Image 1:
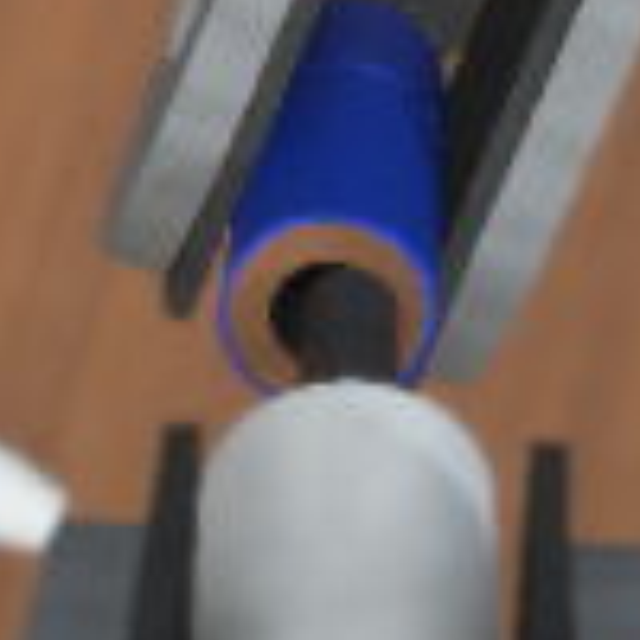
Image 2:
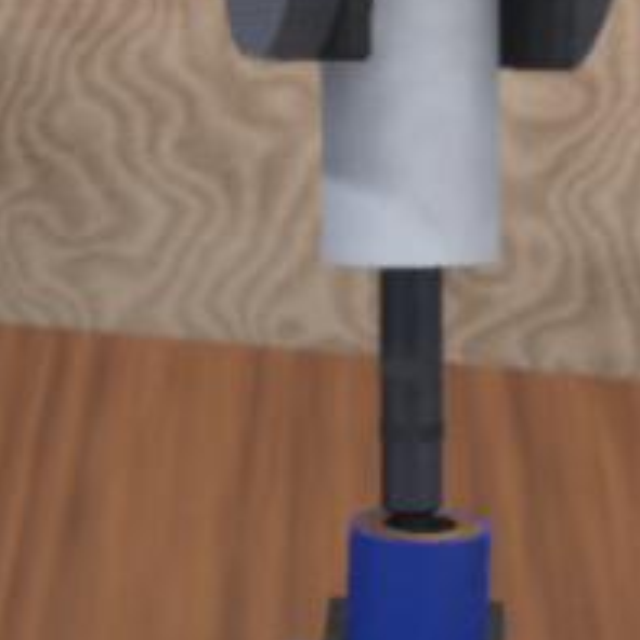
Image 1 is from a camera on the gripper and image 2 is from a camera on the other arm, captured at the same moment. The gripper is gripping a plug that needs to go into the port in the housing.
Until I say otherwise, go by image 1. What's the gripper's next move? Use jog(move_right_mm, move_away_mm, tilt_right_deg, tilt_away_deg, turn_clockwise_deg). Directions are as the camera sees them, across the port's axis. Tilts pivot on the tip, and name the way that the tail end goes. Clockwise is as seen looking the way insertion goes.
jog(-0.8, 0.8, -2, -5, 0)
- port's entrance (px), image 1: x=327, y=314
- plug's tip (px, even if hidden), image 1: x=350, y=304
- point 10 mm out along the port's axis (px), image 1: x=316, y=435
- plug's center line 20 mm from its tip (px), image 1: x=344, y=612
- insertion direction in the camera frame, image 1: [-0.09, -0.29, 0.95]
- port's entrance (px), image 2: x=420, y=524
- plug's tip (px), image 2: x=412, y=514
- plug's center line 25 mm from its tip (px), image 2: x=410, y=57
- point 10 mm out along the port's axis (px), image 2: x=429, y=347
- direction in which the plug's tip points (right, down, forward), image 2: [0.00, 1.00, 0.08]
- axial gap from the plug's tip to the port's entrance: 1 mm
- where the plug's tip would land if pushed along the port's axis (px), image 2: x=411, y=528
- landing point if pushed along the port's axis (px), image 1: x=351, y=295
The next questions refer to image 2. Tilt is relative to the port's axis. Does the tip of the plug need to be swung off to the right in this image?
No.
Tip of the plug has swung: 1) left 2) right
2
